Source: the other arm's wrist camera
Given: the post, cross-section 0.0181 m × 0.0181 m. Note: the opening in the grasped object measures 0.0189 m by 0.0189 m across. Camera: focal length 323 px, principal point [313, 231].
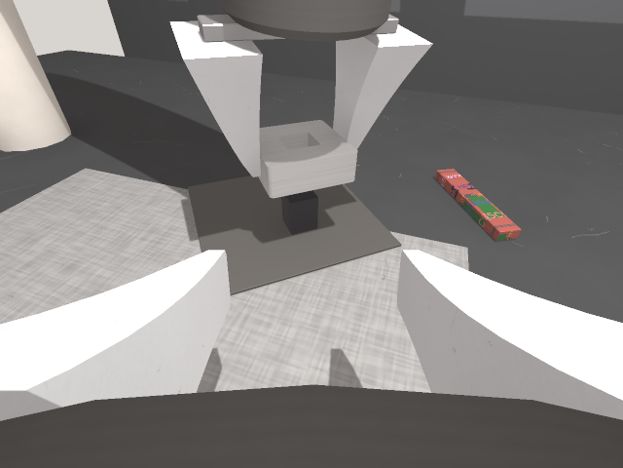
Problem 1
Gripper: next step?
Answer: It's lined up and straight, so guide it straight on.
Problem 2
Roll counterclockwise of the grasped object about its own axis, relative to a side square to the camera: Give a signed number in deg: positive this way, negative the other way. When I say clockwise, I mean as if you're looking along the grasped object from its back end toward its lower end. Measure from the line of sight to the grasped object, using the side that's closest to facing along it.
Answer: +20
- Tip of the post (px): [299, 192]
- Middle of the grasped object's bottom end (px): [298, 169]
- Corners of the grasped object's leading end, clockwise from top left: [247, 158], [320, 146], [356, 181], [270, 199]
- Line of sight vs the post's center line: 58°
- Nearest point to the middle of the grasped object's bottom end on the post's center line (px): [298, 169]
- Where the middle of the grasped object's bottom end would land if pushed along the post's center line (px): [299, 193]
